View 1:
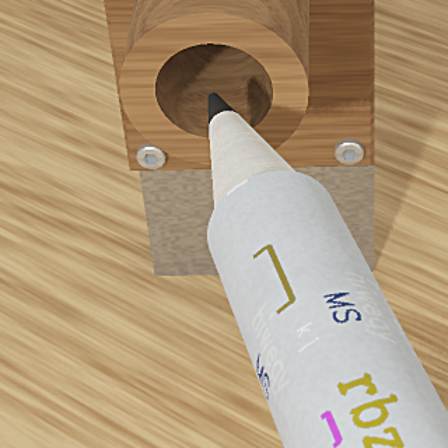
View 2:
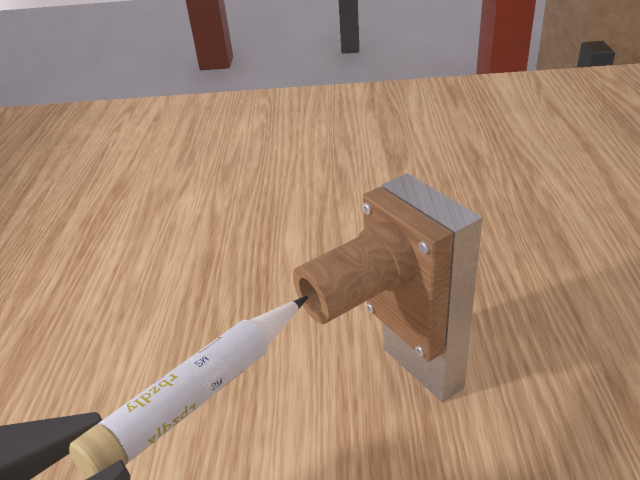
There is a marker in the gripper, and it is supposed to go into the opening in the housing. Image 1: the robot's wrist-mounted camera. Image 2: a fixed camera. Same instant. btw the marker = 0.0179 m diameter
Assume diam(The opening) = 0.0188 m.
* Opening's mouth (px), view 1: (214, 92)
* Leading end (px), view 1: (213, 97)
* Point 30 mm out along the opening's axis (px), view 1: (201, 218)
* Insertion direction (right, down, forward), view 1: [-0.01, -0.63, 0.78]
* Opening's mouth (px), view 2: (310, 295)
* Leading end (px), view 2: (306, 297)
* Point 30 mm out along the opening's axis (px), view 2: (255, 324)
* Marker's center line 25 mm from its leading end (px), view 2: (270, 324)
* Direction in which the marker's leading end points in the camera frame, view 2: [0.63, -0.42, 0.66]
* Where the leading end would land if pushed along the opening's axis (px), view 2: (309, 295)
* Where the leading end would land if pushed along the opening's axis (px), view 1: (213, 90)
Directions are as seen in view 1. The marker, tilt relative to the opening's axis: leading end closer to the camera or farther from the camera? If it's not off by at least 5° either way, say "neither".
Farther
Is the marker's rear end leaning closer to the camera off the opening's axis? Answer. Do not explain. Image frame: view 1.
Yes
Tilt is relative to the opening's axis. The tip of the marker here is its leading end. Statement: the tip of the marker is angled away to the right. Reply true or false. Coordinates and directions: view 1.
false
